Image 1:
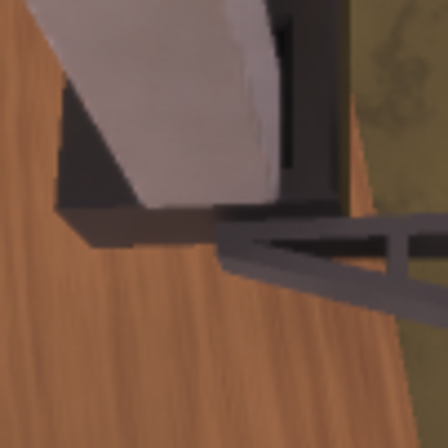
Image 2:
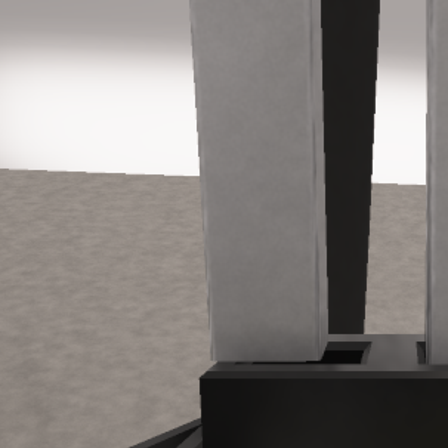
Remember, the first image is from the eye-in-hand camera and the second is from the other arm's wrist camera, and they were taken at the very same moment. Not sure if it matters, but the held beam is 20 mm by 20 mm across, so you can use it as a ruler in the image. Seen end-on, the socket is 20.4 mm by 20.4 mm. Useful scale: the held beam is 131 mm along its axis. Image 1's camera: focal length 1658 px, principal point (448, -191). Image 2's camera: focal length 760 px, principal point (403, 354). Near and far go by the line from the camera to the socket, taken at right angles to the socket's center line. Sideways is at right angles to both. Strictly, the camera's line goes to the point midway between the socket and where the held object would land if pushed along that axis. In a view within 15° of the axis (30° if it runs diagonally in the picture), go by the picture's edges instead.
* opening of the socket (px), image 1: (212, 92)
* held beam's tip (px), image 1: (211, 136)
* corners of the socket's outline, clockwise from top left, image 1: (147, 28), (282, 24), (281, 158), (140, 163)
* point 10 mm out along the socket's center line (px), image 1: (203, 71)
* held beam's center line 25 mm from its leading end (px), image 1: (192, 84)
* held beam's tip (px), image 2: (273, 349)
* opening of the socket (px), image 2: (308, 351)
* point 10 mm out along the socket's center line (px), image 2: (307, 300)
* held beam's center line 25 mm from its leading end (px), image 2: (267, 217)
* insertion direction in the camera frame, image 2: [0.00, 0.98, 0.19]
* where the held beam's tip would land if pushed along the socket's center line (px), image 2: (273, 351)
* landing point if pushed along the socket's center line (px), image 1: (211, 137)
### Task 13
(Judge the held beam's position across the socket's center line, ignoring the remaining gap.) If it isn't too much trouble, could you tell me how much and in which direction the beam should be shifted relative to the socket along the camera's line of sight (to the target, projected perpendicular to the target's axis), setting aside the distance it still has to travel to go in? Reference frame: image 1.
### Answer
6.1 mm away from the camera
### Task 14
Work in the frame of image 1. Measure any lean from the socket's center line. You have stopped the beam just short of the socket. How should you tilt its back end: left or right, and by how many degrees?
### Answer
Left, 2°
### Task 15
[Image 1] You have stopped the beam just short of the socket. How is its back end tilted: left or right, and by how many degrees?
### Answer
Right, 2°
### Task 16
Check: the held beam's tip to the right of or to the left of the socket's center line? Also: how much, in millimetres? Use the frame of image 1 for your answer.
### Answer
3.0 mm left
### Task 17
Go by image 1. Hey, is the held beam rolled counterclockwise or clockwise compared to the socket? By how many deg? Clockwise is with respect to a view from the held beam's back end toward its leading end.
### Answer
1° counterclockwise
